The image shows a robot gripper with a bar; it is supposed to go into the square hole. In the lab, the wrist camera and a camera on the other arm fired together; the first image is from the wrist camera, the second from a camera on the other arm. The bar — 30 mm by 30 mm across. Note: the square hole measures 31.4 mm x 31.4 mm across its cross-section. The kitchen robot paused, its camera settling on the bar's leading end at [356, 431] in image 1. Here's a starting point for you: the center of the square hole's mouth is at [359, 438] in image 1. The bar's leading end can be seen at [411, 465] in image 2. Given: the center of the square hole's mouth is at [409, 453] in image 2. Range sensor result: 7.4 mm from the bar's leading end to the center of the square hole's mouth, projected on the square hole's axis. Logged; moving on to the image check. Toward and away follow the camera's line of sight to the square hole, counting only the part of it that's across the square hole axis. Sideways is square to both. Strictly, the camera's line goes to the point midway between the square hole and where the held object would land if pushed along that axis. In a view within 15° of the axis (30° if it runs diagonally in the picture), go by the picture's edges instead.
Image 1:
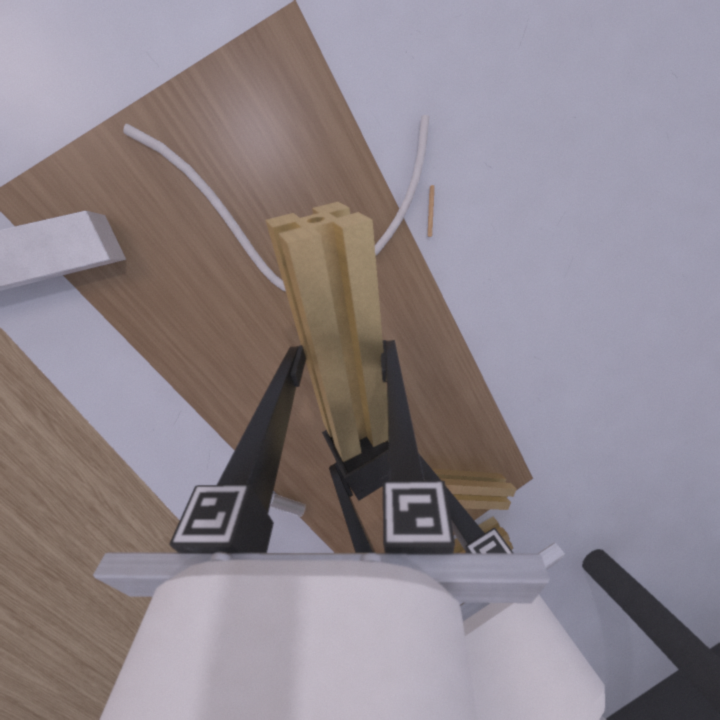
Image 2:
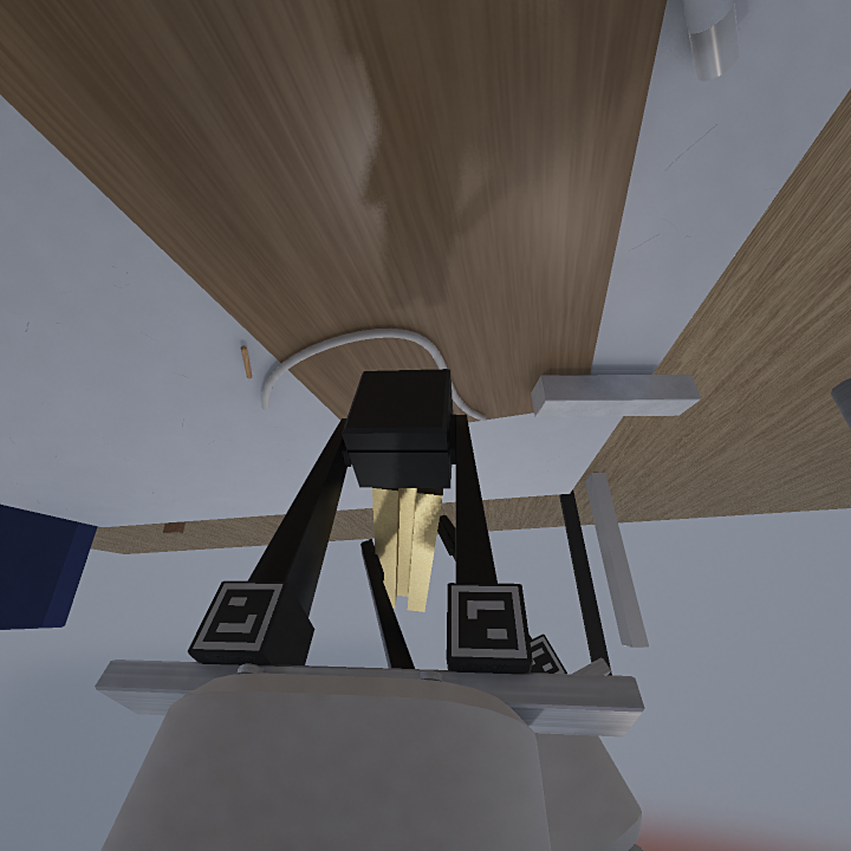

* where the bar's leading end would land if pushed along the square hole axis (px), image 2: [409, 453]
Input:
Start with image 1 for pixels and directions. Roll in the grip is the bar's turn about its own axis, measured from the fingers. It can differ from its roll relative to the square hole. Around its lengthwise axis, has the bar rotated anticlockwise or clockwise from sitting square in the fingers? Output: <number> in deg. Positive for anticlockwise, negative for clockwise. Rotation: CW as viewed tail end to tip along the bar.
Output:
28
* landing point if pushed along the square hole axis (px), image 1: [359, 437]
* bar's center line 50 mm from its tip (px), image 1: [344, 368]
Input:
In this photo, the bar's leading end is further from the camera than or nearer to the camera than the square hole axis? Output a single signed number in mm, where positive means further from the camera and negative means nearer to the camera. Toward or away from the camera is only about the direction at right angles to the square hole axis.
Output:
0.0
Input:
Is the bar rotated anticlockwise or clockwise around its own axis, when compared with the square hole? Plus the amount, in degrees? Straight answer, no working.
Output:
0 deg
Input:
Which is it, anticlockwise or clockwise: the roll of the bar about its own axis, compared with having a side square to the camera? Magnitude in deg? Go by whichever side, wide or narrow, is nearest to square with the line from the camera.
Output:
anticlockwise, 17 deg
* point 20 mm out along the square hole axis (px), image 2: [414, 482]
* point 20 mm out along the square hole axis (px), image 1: [350, 419]
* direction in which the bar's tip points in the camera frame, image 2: [0.06, -0.73, -0.68]
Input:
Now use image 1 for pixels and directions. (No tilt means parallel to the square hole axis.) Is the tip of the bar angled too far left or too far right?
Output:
Too far left
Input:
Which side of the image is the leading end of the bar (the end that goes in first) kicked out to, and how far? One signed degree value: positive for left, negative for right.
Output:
9°
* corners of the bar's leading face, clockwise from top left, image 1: [323, 424], [367, 404], [390, 438], [343, 461]
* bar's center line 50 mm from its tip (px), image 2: [407, 526]
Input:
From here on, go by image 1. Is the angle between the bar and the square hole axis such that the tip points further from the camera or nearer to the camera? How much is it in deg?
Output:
0 deg
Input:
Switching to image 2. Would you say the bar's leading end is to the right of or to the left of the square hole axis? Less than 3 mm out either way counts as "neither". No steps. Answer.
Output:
neither
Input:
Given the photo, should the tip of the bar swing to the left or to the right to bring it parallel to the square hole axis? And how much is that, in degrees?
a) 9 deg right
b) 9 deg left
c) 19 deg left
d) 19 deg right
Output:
b
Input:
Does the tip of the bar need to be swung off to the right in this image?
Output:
No.
